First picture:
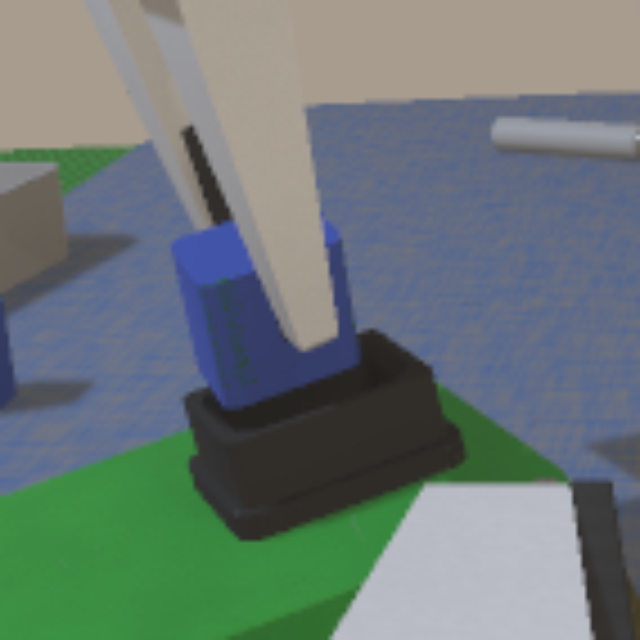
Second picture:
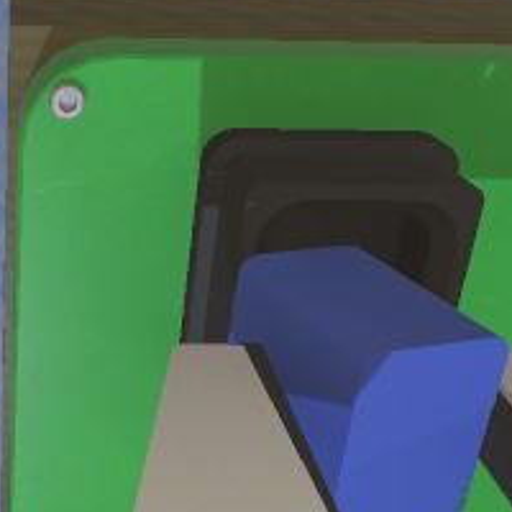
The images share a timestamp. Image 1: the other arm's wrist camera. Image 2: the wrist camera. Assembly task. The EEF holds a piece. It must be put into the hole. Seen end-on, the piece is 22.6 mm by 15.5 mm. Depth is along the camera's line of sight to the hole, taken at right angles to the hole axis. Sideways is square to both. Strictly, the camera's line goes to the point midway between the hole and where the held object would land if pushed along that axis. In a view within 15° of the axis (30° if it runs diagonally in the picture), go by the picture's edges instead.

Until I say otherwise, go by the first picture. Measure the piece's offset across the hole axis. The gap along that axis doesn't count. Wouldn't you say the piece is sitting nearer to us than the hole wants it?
No

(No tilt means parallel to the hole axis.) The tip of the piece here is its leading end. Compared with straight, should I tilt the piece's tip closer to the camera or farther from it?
Closer to the camera.

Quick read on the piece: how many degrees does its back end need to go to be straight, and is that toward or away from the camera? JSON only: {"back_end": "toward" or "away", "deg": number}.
{"back_end": "away", "deg": 14.9}

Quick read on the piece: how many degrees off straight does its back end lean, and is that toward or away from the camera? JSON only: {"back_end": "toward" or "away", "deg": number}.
{"back_end": "toward", "deg": 14.9}

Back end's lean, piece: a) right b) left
a

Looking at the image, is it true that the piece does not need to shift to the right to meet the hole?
No

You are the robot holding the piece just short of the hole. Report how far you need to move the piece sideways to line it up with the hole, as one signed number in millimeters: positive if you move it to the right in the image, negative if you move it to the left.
+3.0 mm

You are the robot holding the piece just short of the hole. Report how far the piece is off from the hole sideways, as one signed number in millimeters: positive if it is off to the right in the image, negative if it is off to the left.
-3.0 mm
